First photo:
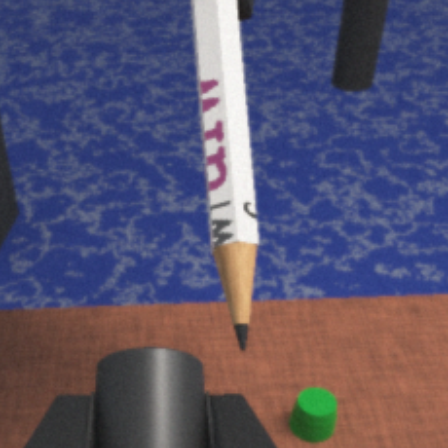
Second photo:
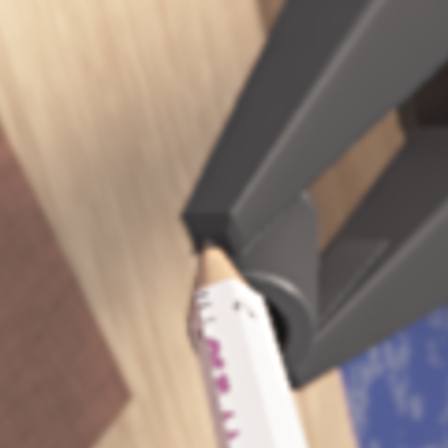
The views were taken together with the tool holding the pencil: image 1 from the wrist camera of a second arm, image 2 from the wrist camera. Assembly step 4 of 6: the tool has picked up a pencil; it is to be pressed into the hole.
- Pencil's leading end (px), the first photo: [243, 350]
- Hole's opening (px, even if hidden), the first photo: [149, 367]
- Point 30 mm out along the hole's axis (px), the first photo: [149, 221]
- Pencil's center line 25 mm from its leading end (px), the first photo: [231, 217]
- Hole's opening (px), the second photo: [251, 331]
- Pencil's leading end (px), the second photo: [208, 242]
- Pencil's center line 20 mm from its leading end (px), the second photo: [226, 317]
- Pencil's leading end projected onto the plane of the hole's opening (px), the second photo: [210, 232]
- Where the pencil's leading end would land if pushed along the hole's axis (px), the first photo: [244, 366]
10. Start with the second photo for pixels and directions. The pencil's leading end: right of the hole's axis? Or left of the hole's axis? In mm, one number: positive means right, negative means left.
-7.7
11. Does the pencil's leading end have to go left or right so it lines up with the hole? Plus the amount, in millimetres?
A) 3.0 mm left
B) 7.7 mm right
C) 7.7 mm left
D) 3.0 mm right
B
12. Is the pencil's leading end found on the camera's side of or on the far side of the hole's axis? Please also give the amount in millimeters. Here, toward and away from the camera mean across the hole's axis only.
14.7 mm to the camera's side
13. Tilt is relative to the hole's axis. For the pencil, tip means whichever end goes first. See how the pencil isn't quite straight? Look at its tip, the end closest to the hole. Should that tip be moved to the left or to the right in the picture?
Right
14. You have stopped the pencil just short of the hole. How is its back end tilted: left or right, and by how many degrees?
Right, 11°
